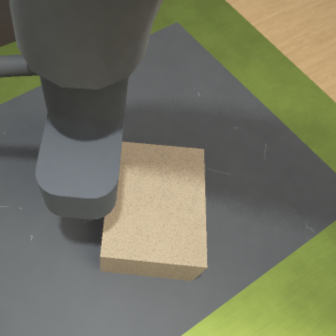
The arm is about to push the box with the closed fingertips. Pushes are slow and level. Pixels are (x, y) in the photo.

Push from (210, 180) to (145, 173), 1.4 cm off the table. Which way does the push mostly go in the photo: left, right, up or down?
left

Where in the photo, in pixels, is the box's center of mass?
(152, 210)

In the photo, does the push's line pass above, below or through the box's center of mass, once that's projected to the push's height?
Above it

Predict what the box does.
It slides, and turns counterclockwise by about 35° (seen from above).
